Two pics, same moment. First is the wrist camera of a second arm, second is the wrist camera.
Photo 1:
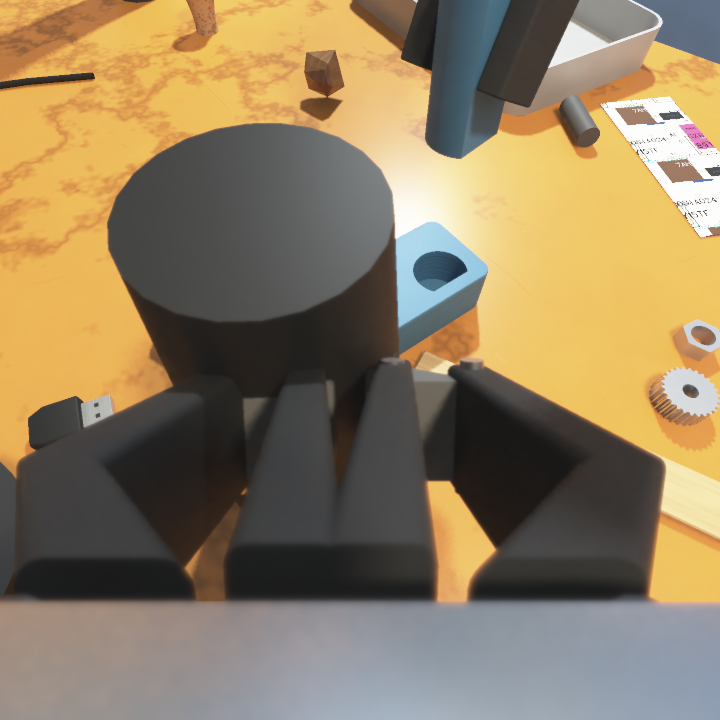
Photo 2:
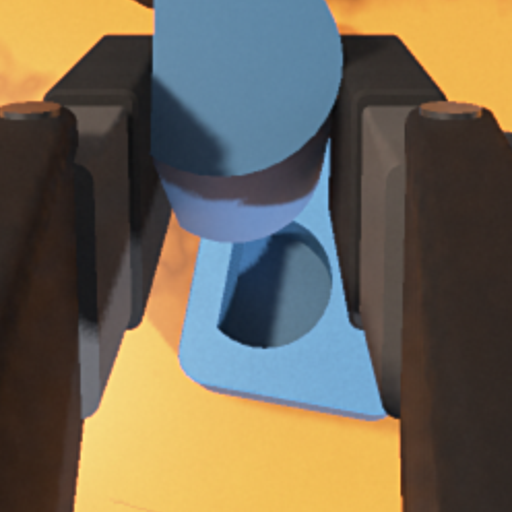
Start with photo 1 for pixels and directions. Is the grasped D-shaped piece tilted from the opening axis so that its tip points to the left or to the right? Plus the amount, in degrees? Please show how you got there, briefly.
Tip at [462, 137]
30 mm back along its center line: [480, 33]
If it were straight, that would be at [483, 36]
The difference has a component of 3.7 px to the left
At about 3.69 px/mm, that's 3.7 / 3.69 = 1.0 mm
Its back end leans asin(1.0 / 30) = 2° that way, so its tip points to the right
=> right, 2 degrees

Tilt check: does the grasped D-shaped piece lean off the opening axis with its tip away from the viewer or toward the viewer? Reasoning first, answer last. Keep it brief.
If it were straight, the grasped D-shaped piece would be seen about 57° from end-on
It's seen about 60° from end-on
Its back end leans 60 - 57 = 3° away from the viewer, so its tip points toward the viewer
=> toward

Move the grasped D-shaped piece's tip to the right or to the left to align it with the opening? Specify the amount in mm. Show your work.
Tip at [462, 137], opening at [440, 271]
Gap along the axis ≈ 69.7 mm
Pushed straight in, it lands at [432, 279]
Its miss has a component of 6.0 px to the left
Scale that way ≈ 2.2 px/mm
Offset = 6.0 / 2.2 = 2.7 mm
=> right, 2.7 mm

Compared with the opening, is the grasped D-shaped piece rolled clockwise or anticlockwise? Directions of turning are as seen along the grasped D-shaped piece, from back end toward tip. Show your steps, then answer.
Across its tip, its midline runs from [439, 127] to [486, 149]
Matched to the opening, that would run from [442, 125] to [482, 151]
So it's rolled about 10° anticlockwise
=> anticlockwise

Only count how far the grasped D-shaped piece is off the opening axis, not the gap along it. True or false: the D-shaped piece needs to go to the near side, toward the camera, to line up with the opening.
False

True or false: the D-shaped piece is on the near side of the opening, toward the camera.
True
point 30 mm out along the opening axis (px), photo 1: [451, 221]
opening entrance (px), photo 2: [265, 280]
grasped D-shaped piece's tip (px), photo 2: [232, 152]
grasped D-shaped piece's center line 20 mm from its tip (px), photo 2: [228, 114]
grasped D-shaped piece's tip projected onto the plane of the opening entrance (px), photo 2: [263, 248]

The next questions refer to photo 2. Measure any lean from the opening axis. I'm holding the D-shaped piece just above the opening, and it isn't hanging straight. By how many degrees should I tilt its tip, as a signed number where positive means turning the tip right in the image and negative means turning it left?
3°

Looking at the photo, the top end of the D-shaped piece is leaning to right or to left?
right

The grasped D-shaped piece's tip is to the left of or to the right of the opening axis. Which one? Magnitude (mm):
left, 0.3 mm
